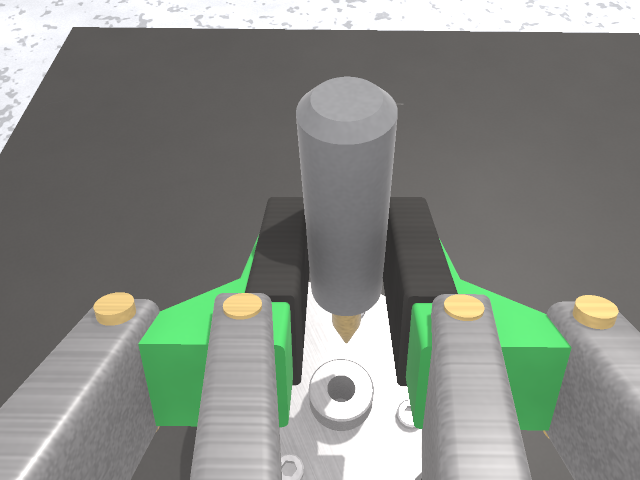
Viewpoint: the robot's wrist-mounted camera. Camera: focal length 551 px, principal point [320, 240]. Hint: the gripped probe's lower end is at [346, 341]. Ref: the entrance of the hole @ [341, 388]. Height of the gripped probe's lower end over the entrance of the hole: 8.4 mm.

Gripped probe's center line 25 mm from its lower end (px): [346, 276]
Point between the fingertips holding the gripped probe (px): [346, 237]
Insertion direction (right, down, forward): [0.02, 0.61, 0.79]
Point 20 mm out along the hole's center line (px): [342, 348]
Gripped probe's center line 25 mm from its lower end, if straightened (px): [349, 278]
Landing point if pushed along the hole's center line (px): [345, 358]

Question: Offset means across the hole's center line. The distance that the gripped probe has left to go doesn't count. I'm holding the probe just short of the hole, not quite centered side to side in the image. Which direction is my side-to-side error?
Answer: Rightward.

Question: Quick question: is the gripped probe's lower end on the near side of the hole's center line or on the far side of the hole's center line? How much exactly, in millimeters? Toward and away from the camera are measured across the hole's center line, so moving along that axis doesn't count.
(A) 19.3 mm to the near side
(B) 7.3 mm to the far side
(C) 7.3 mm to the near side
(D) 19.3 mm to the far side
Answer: B

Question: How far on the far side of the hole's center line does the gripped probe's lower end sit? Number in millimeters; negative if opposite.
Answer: 7.3

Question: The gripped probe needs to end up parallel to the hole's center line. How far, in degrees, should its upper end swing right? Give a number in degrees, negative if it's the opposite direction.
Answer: 1

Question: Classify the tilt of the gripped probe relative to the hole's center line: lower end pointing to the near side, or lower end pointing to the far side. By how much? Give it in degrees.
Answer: 1° to the near side
